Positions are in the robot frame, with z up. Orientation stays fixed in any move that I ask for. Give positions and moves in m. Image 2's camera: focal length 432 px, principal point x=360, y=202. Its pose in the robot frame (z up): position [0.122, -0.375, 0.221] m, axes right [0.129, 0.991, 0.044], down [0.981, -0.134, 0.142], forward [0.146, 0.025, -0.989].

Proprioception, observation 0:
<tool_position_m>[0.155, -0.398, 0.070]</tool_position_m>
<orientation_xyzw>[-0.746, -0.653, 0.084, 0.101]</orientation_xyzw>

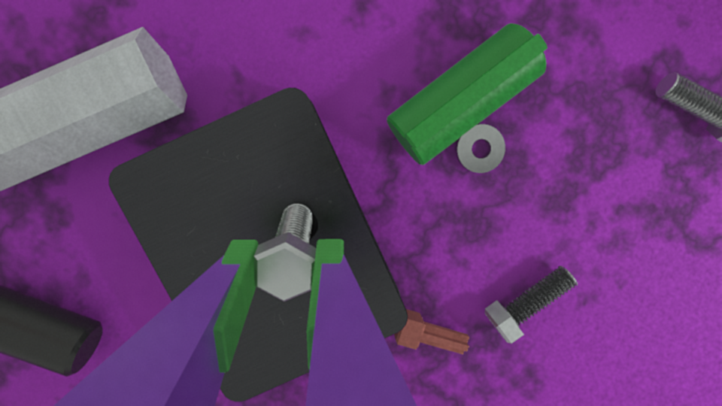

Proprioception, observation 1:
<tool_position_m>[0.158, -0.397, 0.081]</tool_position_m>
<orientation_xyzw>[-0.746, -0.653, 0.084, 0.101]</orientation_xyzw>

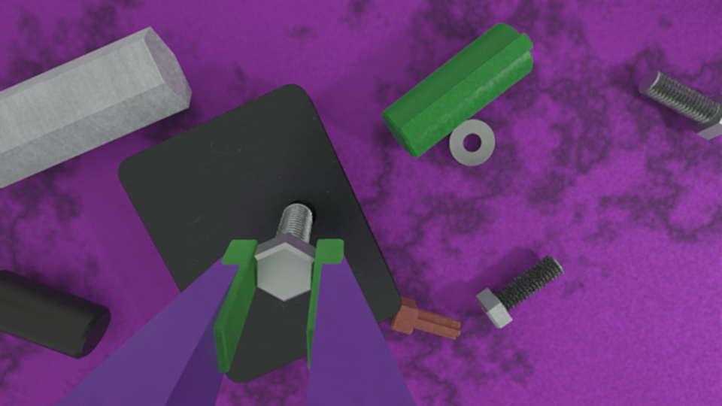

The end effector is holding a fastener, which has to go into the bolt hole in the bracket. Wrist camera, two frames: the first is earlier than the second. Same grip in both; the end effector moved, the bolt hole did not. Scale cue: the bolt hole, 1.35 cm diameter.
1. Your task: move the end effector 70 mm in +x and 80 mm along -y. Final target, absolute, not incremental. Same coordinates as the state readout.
[0.228, -0.477, 0.081]

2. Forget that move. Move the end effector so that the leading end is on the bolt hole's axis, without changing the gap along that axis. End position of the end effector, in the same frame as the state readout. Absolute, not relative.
[0.160, -0.397, 0.081]

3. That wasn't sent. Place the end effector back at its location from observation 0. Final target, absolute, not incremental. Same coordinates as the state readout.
[0.155, -0.398, 0.070]
